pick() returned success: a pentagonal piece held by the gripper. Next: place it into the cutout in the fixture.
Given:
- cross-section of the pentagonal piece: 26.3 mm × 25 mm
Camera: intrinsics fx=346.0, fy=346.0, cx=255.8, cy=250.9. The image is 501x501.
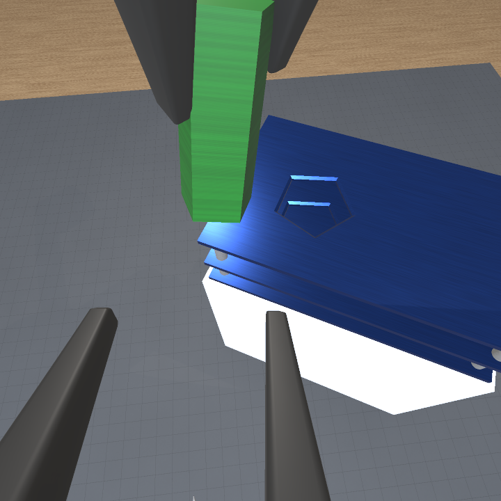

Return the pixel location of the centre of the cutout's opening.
[314, 202]

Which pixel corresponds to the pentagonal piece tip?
[216, 202]

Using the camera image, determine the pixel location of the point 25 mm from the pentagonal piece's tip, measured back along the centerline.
[219, 139]

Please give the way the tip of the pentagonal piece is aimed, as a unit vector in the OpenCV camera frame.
[-0.11, 0.70, 0.71]

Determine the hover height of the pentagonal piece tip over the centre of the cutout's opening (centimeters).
0.5

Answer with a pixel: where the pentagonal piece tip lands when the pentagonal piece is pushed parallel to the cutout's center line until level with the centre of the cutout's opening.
[218, 209]

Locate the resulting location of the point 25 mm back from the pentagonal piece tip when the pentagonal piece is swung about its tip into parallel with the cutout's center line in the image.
[207, 152]

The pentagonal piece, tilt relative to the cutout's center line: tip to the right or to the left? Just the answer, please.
left

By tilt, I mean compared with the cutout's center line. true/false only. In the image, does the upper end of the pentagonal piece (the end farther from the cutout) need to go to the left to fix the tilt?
true

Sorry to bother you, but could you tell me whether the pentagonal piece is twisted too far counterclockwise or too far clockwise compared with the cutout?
Clockwise

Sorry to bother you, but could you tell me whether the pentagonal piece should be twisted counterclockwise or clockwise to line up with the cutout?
Counterclockwise

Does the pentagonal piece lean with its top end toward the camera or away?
away

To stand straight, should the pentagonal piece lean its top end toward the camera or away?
toward

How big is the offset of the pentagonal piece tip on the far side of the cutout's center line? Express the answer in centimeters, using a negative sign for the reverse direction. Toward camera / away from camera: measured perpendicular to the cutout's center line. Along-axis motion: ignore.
-0.4
